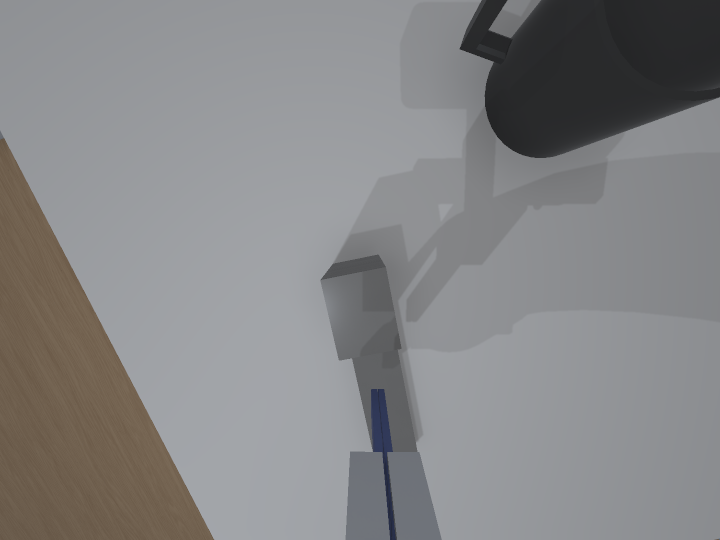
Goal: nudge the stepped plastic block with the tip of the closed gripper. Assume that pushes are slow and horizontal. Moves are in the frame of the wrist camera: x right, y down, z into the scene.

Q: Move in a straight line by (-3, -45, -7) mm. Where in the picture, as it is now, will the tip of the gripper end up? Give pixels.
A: (372, 332)

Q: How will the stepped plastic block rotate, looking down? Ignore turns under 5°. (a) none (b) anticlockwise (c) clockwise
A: a
